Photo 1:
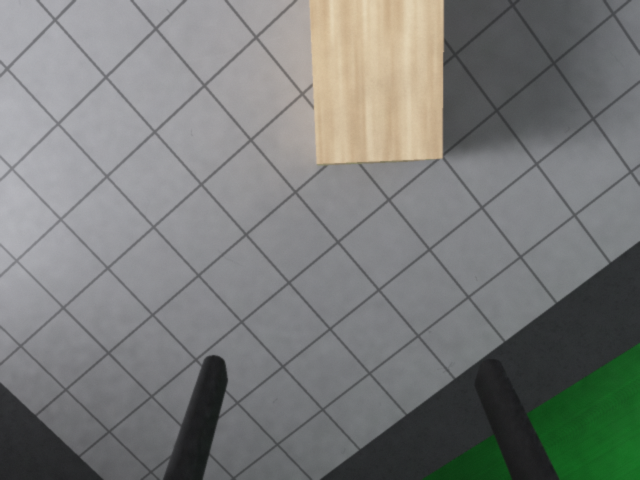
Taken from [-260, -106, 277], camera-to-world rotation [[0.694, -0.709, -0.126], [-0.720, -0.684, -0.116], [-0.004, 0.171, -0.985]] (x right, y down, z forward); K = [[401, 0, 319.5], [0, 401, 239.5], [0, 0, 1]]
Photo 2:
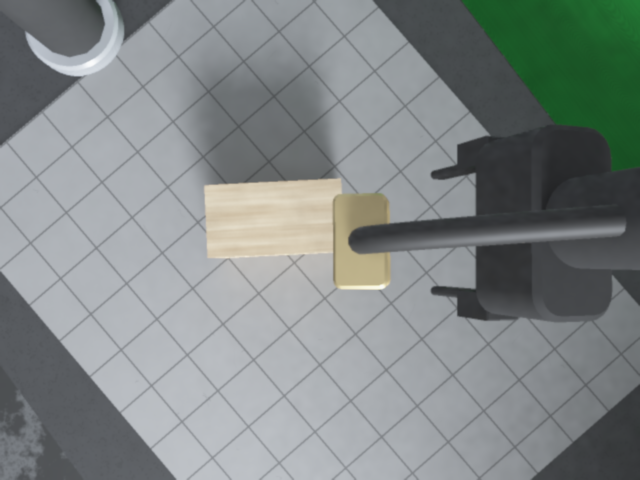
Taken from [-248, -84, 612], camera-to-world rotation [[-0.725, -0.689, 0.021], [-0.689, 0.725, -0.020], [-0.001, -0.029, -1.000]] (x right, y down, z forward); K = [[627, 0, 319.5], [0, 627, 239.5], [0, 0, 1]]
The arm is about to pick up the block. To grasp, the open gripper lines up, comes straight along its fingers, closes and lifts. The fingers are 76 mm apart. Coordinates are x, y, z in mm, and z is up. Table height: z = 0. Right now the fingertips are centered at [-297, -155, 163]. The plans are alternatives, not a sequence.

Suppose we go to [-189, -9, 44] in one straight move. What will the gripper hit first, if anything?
The block

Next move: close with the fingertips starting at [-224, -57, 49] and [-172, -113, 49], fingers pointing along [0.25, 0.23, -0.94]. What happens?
It's held firmly, and lifts cleanly.

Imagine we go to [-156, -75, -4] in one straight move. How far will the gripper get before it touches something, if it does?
About 145 mm
